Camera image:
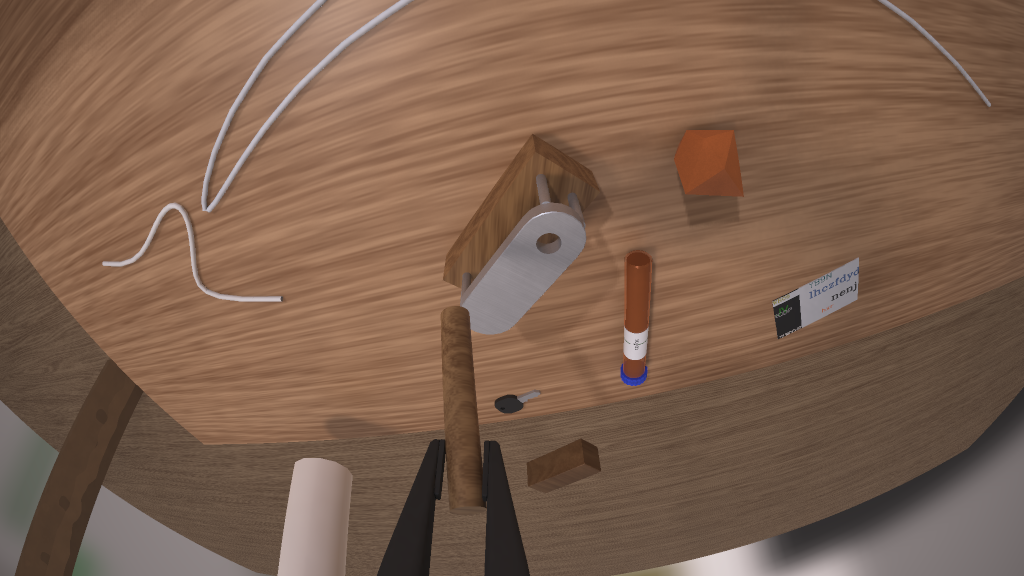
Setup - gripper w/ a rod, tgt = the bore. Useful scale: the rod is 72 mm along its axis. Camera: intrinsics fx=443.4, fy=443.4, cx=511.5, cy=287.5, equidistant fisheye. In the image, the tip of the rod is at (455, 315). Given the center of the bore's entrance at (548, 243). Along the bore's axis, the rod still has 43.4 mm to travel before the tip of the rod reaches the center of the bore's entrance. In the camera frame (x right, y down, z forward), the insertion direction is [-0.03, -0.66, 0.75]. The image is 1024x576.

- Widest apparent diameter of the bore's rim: 25 px
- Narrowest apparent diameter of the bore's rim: 20 px
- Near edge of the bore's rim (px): (549, 233)
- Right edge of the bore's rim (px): (561, 243)
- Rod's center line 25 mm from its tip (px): (458, 373)
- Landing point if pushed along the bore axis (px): (461, 245)

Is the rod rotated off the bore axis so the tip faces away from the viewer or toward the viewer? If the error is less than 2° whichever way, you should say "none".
Toward

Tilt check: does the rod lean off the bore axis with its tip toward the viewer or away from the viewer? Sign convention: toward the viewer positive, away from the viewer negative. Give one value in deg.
7

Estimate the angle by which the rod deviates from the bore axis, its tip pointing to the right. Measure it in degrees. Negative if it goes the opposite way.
-5

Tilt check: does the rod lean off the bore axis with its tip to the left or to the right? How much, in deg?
Left, 5°
